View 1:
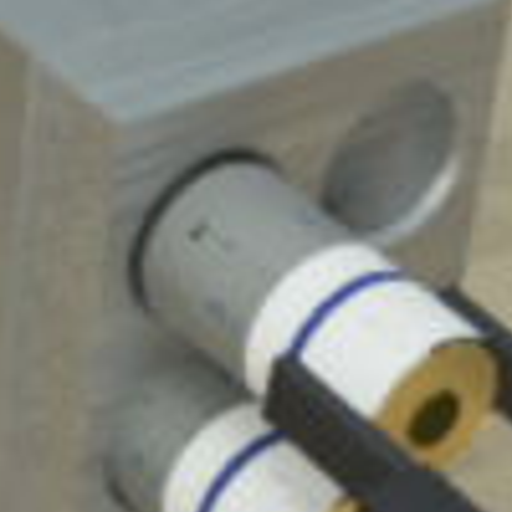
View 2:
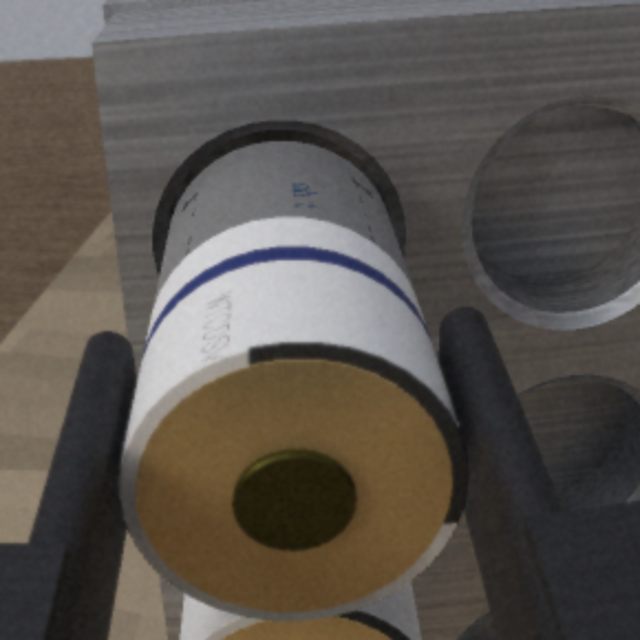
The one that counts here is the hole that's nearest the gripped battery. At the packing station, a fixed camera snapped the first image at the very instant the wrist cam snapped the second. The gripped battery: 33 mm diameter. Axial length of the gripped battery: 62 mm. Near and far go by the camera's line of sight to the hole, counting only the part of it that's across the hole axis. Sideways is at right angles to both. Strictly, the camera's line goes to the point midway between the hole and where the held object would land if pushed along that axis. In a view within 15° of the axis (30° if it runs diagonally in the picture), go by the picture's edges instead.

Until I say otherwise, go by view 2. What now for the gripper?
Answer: It's lined up and straight, so guide it straight in.
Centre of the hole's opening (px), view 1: [207, 235]
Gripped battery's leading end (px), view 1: [212, 239]
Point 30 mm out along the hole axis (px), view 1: [311, 319]
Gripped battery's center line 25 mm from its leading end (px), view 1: [298, 309]
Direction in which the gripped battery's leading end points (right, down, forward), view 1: [-0.57, -0.47, 0.68]
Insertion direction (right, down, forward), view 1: [-0.57, -0.47, 0.68]
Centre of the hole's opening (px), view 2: [279, 243]
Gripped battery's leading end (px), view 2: [280, 247]
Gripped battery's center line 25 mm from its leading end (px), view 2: [285, 325]
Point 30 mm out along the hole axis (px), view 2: [285, 337]
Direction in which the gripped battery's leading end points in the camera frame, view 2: [0.09, -0.27, 0.96]
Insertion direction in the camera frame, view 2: [0.09, -0.27, 0.96]
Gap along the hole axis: 1.2 mm
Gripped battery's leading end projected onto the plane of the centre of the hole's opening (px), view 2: [280, 244]
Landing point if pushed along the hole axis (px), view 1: [208, 236]
